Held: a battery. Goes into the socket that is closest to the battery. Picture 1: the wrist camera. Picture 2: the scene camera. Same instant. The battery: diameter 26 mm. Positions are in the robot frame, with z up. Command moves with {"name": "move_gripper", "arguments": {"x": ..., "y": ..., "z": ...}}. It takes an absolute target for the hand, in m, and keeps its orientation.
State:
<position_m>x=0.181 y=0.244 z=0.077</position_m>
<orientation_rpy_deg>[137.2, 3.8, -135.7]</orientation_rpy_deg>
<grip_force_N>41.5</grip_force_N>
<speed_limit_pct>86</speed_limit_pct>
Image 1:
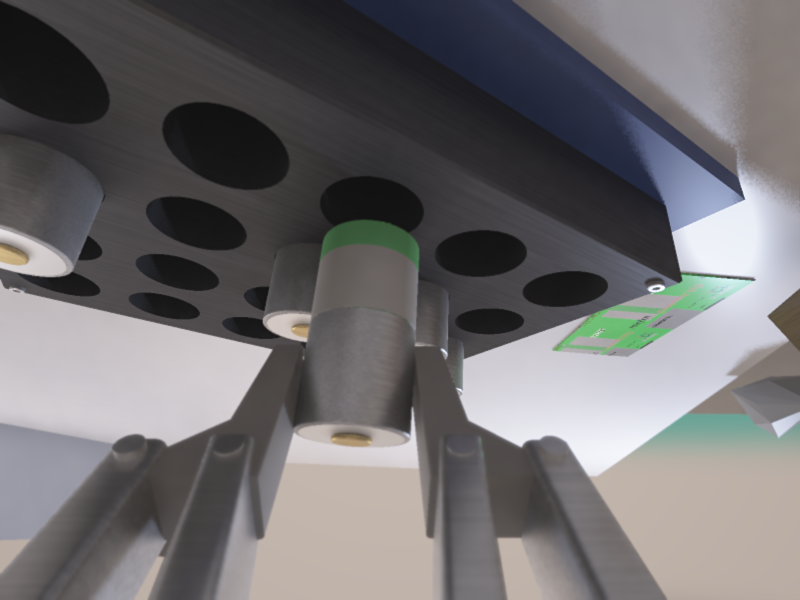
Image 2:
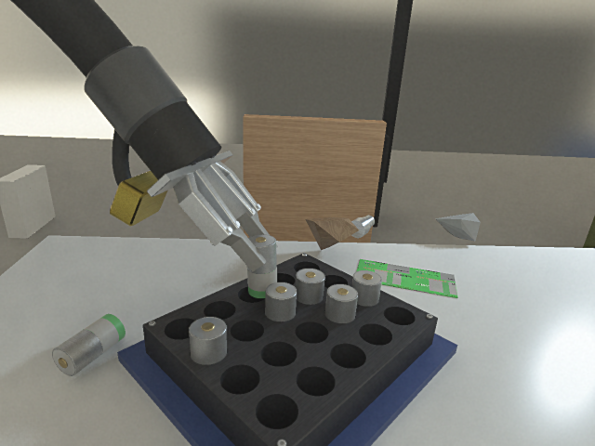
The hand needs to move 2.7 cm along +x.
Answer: {"name": "move_gripper", "arguments": {"x": 0.208, "y": 0.244, "z": 0.077}}
